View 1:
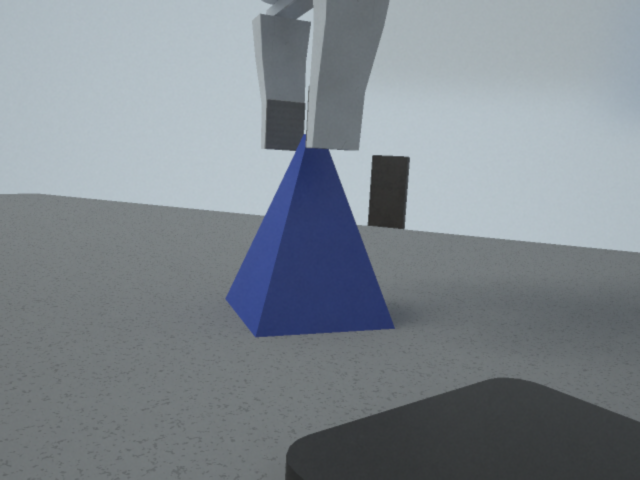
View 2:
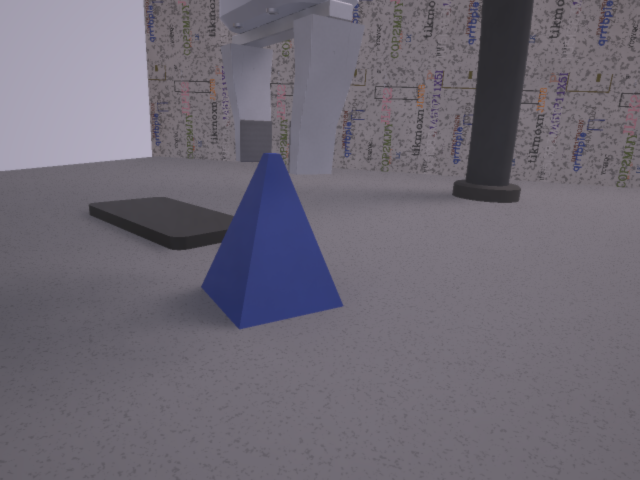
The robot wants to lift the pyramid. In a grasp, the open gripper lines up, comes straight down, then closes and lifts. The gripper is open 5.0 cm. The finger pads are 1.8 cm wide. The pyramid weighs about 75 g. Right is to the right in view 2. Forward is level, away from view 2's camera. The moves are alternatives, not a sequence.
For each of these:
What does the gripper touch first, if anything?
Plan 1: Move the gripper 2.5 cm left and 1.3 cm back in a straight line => Nothing
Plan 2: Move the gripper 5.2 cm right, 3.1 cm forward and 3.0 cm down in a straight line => Nothing
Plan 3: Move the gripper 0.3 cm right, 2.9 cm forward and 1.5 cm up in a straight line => Nothing
